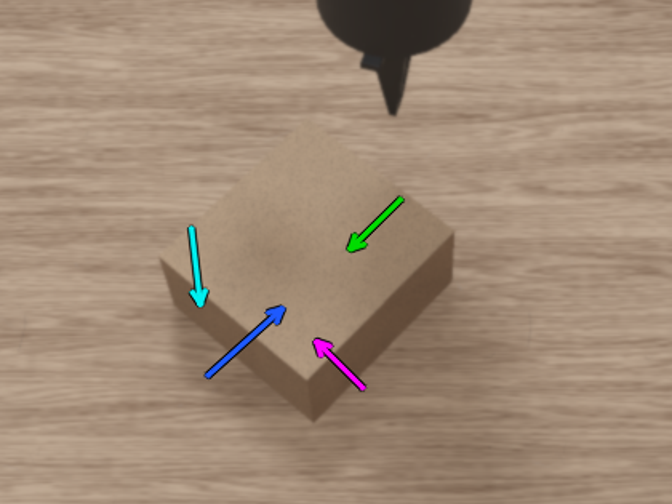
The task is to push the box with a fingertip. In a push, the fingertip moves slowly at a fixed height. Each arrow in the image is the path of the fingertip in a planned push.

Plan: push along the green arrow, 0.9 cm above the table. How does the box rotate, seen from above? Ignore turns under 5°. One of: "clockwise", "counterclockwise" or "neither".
neither
